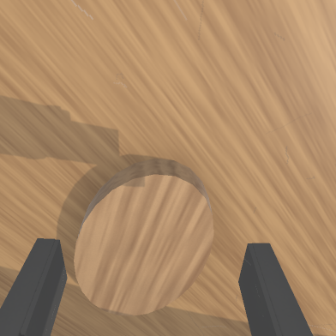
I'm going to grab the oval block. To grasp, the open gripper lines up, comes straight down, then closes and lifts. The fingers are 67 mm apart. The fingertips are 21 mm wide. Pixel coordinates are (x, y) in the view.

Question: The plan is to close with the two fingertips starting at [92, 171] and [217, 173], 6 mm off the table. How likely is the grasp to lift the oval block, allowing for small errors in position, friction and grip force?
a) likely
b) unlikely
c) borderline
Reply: c
